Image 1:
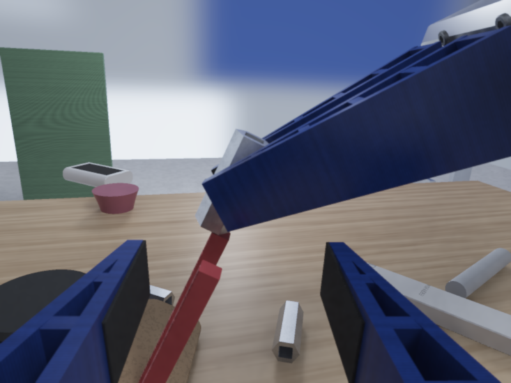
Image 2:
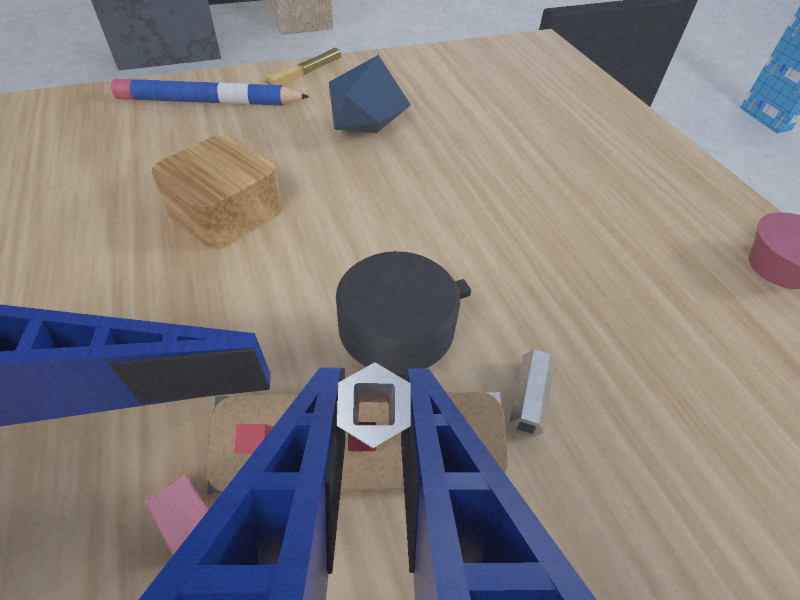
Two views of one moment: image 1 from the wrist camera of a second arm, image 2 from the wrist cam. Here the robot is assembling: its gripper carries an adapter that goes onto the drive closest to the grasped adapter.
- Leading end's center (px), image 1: [212, 224]
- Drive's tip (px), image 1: [221, 232]
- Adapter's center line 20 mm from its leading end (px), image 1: [236, 175]
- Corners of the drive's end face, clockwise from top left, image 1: [214, 225], [230, 232], [229, 240], [212, 232]
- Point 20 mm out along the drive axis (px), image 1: [246, 183]
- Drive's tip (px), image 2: [362, 436]
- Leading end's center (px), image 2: [373, 417]
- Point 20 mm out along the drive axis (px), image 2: [360, 433]
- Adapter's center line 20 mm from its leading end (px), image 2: [373, 410]
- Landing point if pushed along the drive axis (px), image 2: [373, 417]
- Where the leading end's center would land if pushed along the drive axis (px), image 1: [211, 225]

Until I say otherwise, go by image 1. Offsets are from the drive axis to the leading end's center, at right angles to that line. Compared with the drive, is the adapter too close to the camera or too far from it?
Too far

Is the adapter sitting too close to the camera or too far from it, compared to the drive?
Too far

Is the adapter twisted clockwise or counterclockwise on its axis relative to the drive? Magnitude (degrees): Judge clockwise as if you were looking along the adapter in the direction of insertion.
Clockwise, 1 degree

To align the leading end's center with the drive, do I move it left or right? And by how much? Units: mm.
Right, 4.3 mm

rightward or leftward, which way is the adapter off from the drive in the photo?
leftward
